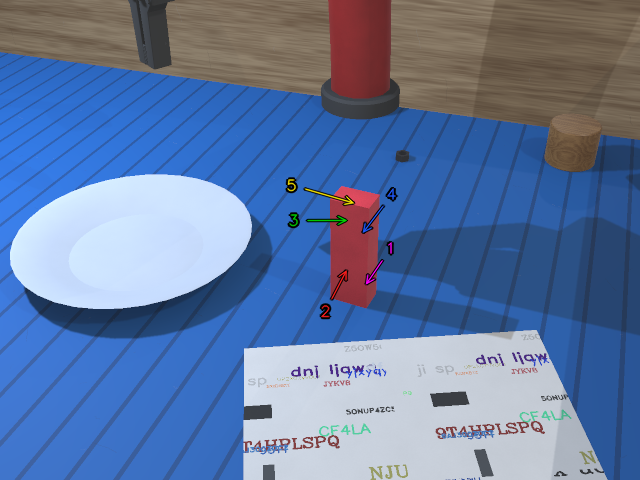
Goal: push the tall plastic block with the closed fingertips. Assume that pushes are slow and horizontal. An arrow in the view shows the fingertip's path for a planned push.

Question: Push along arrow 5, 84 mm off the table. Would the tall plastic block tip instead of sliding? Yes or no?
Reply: Yes
